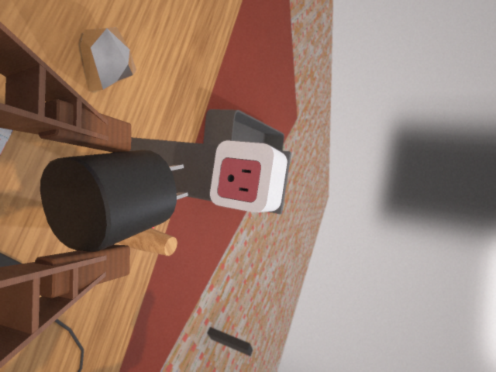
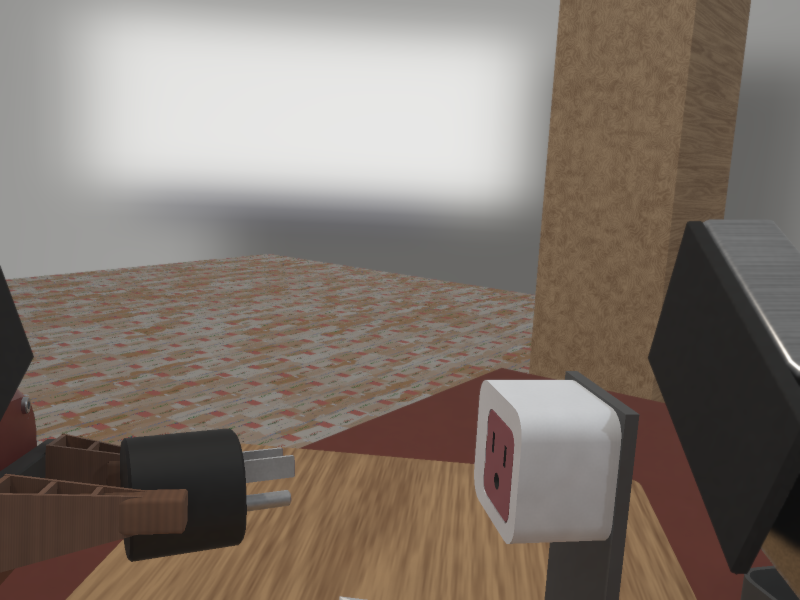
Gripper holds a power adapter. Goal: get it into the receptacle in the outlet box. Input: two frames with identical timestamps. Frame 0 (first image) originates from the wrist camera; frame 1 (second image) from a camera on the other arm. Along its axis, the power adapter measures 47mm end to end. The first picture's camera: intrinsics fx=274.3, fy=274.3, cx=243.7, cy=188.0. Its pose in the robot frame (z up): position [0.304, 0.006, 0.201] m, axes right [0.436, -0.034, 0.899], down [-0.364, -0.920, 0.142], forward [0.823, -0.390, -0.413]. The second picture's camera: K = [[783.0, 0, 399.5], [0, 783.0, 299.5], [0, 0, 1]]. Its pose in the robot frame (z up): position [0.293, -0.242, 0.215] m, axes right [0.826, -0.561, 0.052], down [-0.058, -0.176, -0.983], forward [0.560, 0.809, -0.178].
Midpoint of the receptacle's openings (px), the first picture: (238, 179)
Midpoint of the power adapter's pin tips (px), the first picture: (172, 181)
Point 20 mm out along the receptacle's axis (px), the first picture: (224, 176)
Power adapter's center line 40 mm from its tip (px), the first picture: (92, 201)
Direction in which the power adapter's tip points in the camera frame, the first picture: [0.44, -0.19, 0.88]
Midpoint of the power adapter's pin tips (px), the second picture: (289, 478)
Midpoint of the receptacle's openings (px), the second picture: (497, 464)
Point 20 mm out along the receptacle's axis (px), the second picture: (438, 465)
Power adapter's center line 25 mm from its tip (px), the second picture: (205, 488)
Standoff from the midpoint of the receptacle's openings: 68.0 mm
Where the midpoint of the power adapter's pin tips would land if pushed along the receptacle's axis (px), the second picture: (503, 473)
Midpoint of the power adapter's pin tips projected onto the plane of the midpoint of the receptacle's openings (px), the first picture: (236, 187)
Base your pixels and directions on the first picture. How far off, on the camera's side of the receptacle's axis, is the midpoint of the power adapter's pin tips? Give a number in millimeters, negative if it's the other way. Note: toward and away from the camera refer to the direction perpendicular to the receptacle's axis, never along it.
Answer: -0.8
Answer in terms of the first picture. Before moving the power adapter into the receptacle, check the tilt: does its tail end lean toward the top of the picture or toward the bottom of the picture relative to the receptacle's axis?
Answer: Down
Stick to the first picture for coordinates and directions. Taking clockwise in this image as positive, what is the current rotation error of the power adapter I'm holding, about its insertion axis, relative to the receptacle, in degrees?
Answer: -10°
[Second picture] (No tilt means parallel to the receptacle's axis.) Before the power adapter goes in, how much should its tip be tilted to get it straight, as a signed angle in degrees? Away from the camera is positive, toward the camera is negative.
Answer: -13°
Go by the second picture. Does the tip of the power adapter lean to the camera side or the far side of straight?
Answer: It leans to the far side, by 13°.
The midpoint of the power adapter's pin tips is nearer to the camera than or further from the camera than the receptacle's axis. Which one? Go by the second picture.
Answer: Nearer
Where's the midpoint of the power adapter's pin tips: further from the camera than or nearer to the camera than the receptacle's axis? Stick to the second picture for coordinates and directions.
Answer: Nearer
